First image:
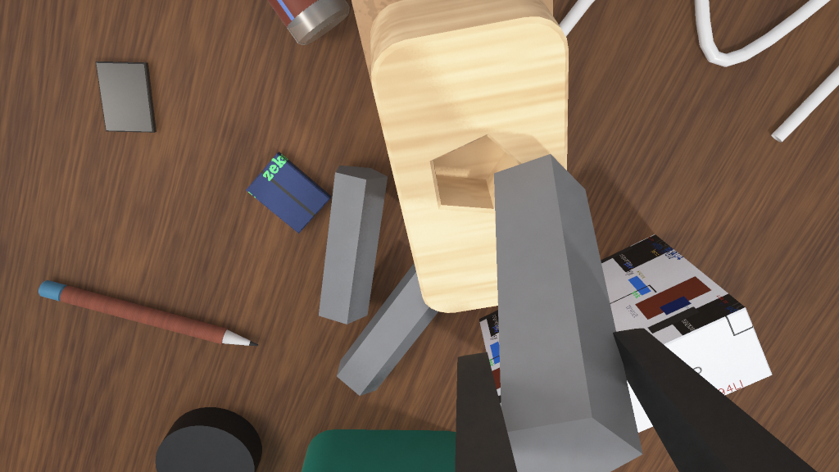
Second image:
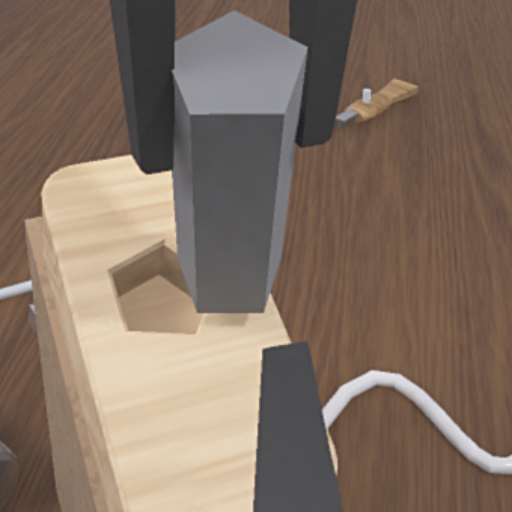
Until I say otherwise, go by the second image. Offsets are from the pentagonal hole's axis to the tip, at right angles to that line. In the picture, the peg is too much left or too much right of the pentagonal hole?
Too much right
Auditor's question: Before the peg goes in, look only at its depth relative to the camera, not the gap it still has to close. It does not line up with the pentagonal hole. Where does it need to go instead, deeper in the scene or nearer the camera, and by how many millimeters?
Nearer the camera, 5.2 mm
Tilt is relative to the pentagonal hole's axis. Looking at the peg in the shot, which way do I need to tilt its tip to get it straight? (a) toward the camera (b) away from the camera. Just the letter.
a
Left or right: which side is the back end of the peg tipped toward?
Left
